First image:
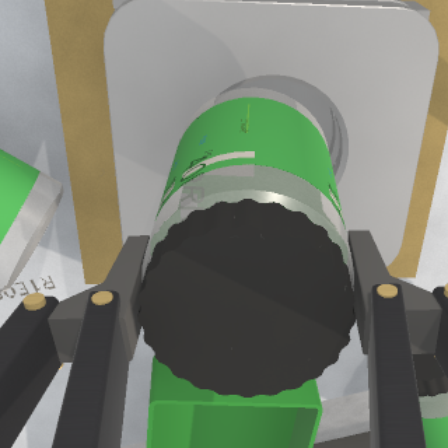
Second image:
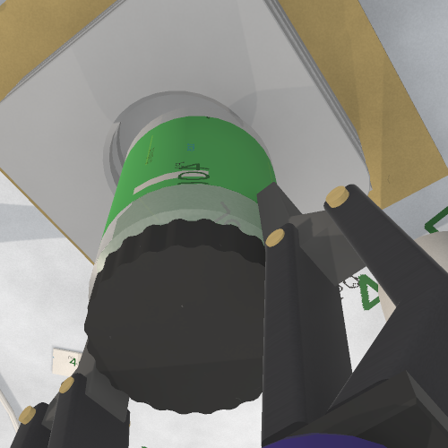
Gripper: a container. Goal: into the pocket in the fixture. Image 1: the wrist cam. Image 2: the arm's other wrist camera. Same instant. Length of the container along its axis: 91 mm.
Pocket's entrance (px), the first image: (270, 154)
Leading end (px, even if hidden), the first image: (253, 160)
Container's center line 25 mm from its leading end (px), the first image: (252, 192)
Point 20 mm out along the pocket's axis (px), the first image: (276, 177)
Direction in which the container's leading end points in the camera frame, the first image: [-0.02, -0.56, 0.83]
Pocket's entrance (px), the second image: (181, 169)
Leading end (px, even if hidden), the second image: (198, 178)
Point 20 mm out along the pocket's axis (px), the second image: (175, 195)
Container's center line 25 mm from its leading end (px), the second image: (197, 210)
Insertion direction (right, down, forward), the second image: [0.06, -0.61, 0.79]
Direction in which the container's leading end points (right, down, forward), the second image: [-0.02, -0.56, 0.83]
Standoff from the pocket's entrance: 11.2 mm
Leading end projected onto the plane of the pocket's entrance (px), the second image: (201, 164)
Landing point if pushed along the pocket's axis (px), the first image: (251, 148)

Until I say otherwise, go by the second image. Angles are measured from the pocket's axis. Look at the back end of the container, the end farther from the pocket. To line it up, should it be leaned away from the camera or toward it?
Away

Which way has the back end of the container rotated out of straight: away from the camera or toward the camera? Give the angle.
Toward the camera, 4.5°

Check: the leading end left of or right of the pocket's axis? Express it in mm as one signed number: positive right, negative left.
6.9

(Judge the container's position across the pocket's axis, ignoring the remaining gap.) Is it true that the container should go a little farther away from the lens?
Yes

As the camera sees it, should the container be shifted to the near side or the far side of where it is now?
the far side

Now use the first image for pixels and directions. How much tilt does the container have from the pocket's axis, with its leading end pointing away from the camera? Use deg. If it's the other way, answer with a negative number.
1.2
